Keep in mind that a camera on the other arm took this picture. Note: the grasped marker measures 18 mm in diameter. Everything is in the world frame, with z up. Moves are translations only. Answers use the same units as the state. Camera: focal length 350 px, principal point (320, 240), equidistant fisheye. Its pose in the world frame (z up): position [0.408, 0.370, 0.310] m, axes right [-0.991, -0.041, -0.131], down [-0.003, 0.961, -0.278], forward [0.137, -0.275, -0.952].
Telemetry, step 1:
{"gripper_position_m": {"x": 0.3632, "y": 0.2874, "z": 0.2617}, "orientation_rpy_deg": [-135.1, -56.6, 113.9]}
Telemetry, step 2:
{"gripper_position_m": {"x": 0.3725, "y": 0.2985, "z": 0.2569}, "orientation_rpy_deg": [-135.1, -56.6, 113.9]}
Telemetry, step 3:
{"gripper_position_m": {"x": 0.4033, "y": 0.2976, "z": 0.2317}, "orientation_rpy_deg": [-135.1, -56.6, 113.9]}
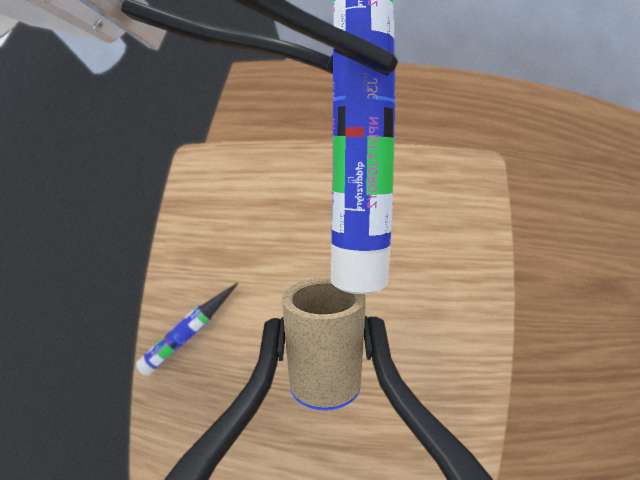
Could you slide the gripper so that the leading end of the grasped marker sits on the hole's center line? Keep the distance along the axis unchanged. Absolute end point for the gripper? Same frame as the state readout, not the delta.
{"x": 0.4143, "y": 0.2989, "z": 0.2340}
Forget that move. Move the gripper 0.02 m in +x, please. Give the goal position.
{"x": 0.4233, "y": 0.2976, "z": 0.2317}
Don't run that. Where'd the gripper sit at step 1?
{"x": 0.3632, "y": 0.2874, "z": 0.2617}
